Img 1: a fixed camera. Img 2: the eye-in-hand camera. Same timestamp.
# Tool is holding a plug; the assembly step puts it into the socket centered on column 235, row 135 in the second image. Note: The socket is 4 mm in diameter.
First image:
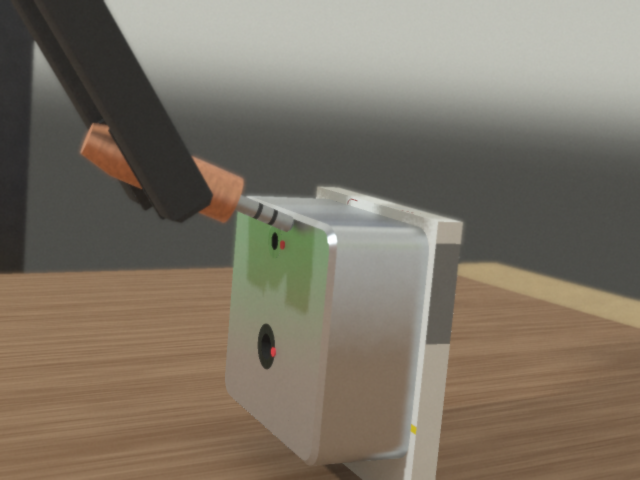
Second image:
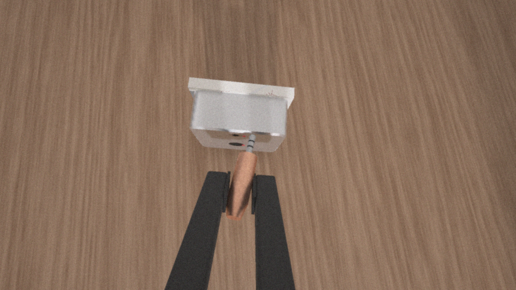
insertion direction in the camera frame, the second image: [0.07, -0.97, 0.24]
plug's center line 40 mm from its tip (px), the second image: (236, 204)
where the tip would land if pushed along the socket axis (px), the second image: (253, 134)
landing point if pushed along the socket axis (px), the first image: (294, 225)
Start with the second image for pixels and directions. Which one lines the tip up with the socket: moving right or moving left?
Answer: left
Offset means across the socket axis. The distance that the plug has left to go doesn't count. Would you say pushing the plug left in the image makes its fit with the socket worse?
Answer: No
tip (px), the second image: (252, 135)
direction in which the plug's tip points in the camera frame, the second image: [0.17, -0.81, 0.55]
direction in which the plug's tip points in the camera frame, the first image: [0.87, 0.37, 0.32]
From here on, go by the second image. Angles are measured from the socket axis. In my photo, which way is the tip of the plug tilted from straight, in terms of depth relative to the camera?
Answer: Away from the camera
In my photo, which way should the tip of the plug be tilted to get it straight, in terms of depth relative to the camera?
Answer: Toward the camera
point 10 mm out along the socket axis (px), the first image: (232, 240)
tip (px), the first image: (291, 225)
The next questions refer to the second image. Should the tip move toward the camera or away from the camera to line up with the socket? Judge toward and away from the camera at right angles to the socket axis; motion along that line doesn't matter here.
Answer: away
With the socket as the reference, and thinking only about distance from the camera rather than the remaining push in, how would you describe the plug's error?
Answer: Closer to the camera than the target
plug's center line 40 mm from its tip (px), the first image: (116, 150)
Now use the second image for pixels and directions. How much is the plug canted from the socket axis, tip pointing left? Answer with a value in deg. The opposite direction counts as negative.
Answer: -8
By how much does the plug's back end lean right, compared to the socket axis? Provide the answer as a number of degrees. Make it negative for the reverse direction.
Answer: -8
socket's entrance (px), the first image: (274, 241)
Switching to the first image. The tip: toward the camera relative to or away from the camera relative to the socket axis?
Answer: toward
